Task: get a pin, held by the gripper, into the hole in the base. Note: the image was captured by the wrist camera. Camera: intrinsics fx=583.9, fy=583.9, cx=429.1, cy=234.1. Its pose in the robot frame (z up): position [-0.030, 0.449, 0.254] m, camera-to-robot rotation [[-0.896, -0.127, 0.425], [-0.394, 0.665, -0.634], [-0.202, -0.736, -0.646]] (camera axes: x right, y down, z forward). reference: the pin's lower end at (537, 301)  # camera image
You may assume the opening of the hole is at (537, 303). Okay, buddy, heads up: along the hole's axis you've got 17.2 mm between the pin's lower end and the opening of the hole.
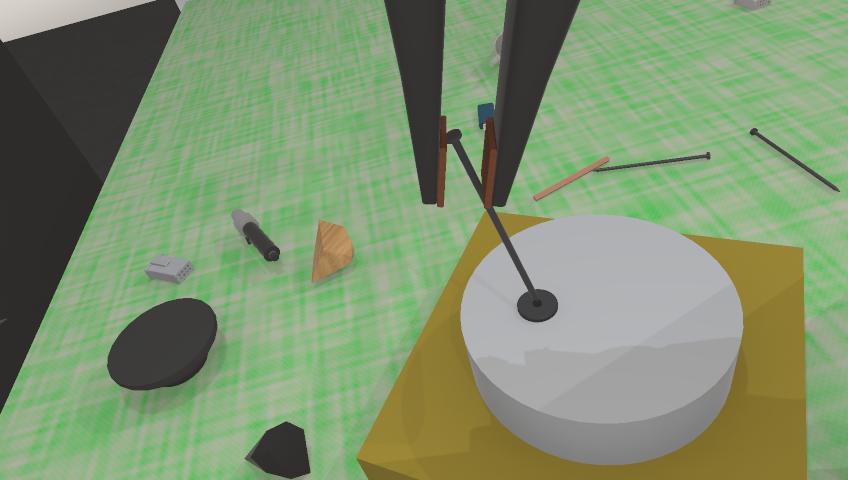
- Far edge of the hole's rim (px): (536, 299)
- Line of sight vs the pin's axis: 42.3°
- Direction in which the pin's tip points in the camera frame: [0.42, 0.68, 0.60]
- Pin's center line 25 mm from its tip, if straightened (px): (529, 238)
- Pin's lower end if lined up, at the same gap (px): (532, 266)
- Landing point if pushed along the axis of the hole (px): (541, 337)
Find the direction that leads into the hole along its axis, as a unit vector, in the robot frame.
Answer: [0.00, 0.00, -1.00]
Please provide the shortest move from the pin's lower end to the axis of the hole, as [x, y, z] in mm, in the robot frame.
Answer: [5.2, -13.2, 0.0]
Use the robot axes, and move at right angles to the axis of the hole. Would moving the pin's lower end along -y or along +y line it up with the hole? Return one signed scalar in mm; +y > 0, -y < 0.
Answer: -13
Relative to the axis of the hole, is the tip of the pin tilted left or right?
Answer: Right
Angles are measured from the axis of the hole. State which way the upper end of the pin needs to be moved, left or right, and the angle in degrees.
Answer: Right, 13.3 degrees
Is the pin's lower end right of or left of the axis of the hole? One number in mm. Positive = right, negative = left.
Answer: 0
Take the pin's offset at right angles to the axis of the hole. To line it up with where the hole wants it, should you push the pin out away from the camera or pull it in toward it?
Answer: Push out
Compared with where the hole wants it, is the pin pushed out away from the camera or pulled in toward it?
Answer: Pulled in
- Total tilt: 13.3°
